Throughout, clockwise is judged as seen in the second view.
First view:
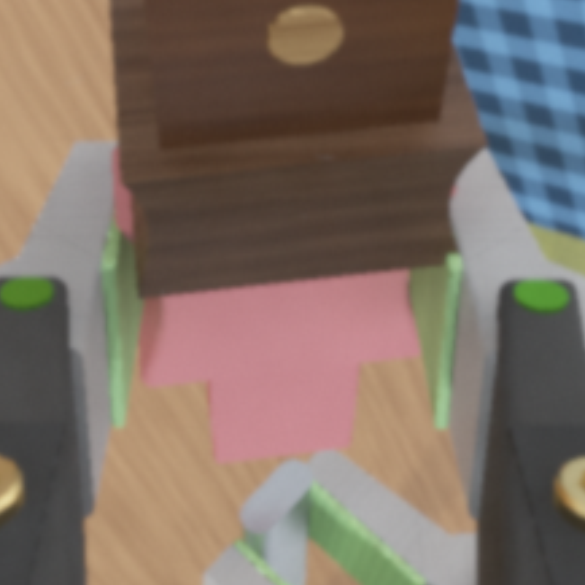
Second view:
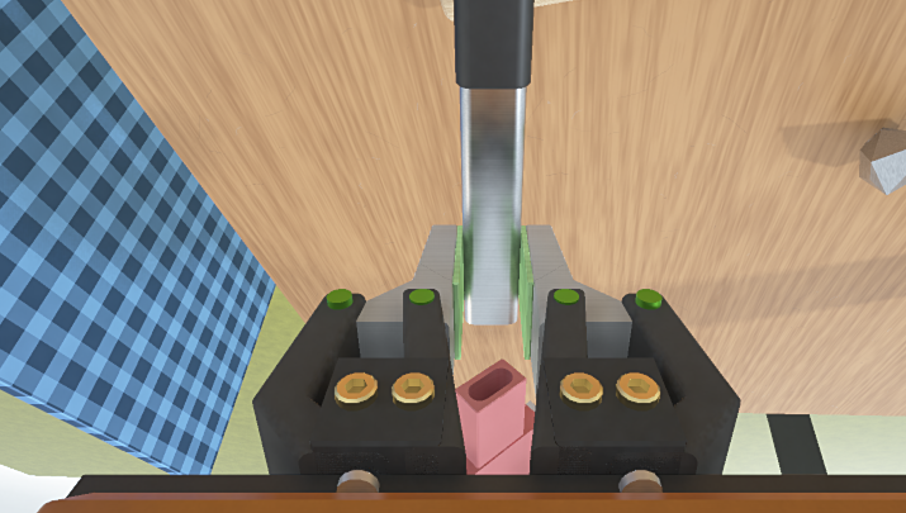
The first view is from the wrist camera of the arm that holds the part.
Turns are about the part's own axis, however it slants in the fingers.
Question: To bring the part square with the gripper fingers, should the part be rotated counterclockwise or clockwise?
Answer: Counterclockwise
